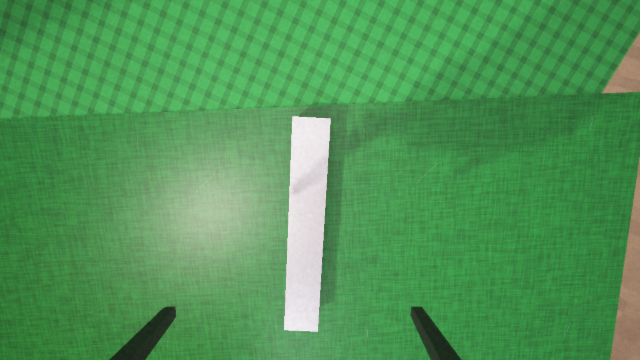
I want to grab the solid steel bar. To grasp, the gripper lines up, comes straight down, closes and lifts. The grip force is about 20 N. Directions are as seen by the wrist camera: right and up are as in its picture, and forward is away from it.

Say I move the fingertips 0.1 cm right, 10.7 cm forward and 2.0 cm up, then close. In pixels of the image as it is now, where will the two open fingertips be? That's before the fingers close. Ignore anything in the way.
[245, 223] and [369, 223]

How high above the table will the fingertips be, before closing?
1.4 cm

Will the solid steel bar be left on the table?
No

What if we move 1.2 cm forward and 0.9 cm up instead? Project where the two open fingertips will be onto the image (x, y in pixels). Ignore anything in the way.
[188, 278] and [402, 278]

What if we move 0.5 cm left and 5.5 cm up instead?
[162, 172] and [397, 172]
